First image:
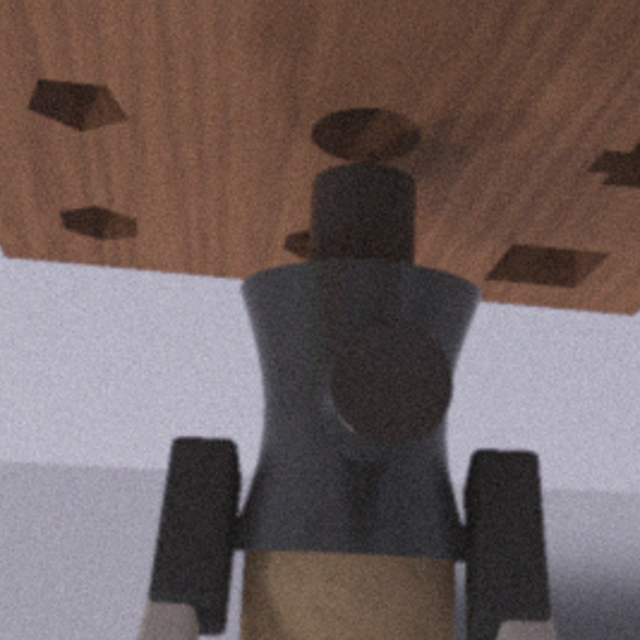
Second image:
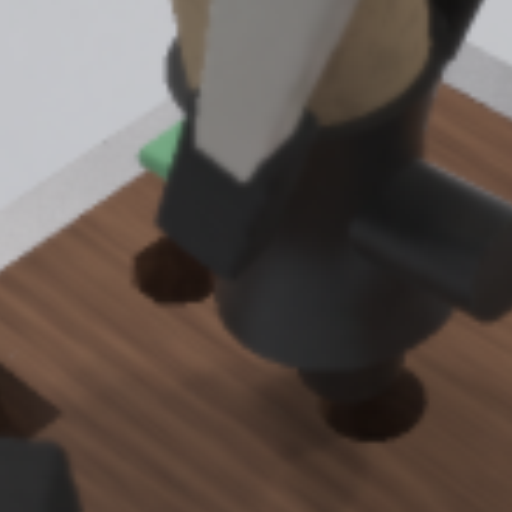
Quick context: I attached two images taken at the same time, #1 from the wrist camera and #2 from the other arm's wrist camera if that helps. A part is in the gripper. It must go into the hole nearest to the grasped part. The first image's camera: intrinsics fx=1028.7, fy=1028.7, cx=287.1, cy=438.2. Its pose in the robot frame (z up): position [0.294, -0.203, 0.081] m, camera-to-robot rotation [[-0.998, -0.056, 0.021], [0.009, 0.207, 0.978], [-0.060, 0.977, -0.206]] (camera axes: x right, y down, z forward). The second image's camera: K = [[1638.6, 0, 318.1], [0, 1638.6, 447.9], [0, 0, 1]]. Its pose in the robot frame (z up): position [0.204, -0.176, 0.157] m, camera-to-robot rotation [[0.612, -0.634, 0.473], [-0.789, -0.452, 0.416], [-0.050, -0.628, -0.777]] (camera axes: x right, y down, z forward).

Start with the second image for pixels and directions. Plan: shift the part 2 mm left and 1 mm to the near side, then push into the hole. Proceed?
No. That move goes the wrong way. Tilt the part's tail end 4° right and 2° to the near side, pivoting on its leading end. Shift the part 2 mm right and 1 mm to the near side. Then push it straight in.
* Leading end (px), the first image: (364, 183)
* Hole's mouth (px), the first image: (366, 136)
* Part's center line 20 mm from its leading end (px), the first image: (356, 375)
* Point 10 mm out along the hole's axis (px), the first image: (361, 229)
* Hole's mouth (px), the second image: (372, 400)
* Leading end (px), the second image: (351, 365)
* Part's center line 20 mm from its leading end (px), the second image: (330, 214)
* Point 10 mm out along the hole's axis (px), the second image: (369, 333)
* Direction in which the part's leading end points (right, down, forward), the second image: [0.11, 0.65, 0.75]
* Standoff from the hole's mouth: 4 mm
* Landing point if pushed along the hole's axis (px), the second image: (352, 390)
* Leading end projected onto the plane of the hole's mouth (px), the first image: (365, 148)
